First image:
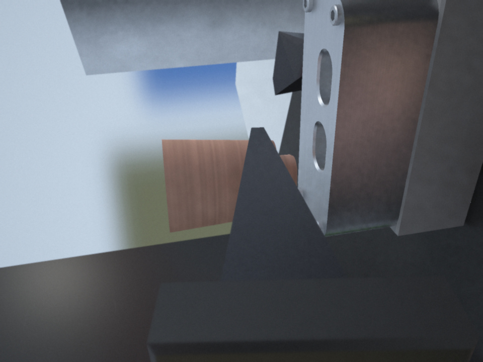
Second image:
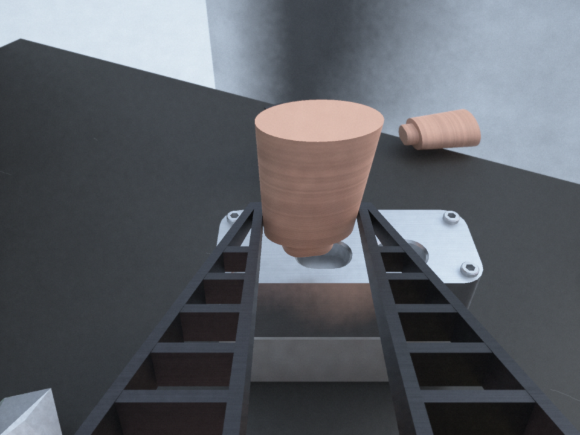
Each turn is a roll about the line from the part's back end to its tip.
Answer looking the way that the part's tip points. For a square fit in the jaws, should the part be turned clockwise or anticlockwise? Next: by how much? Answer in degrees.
clockwise, 11°

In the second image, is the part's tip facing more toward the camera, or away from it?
away
